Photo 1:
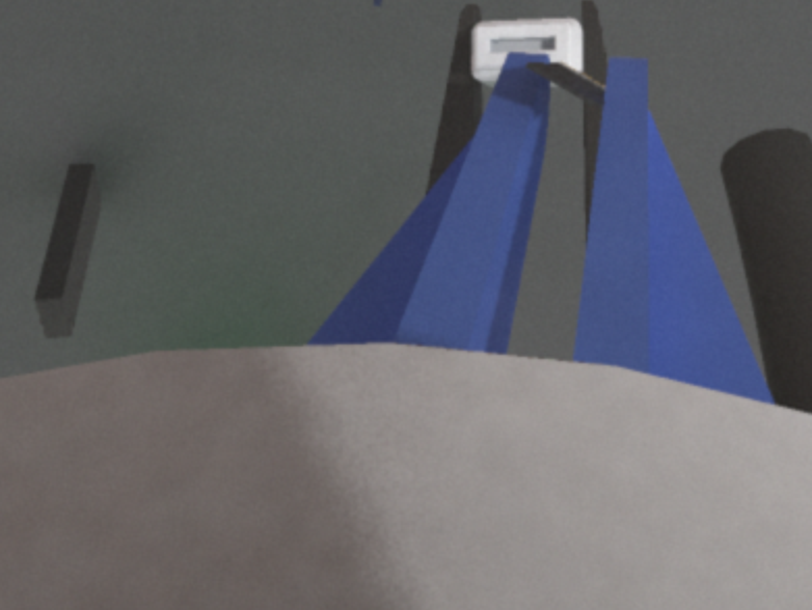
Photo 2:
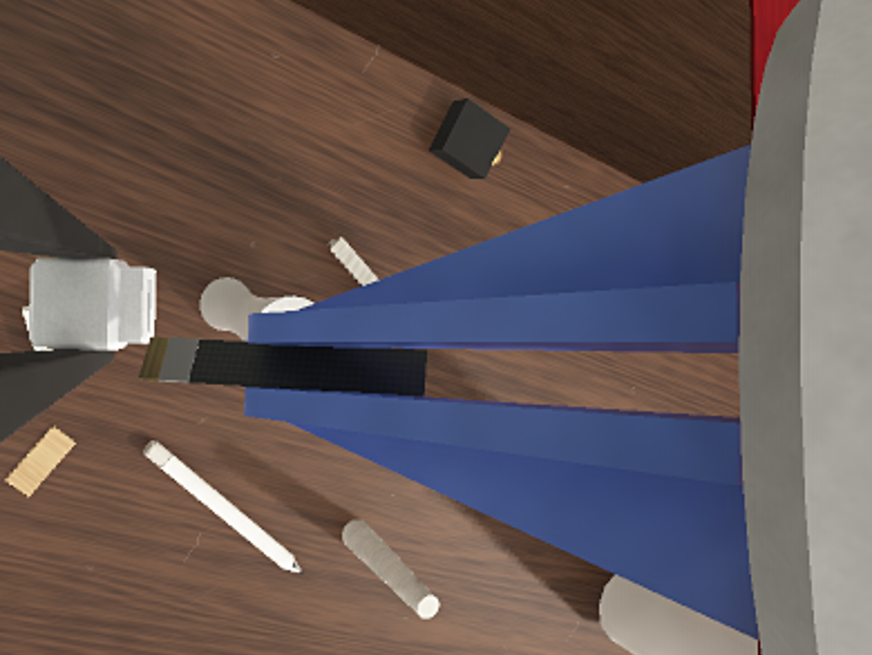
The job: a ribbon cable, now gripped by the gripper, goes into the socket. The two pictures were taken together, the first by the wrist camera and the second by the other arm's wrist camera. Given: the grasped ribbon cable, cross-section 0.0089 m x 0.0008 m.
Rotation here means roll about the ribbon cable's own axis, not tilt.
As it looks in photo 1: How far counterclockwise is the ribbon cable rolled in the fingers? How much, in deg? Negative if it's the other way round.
-27
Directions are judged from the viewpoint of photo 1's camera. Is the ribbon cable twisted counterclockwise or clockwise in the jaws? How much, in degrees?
27° clockwise
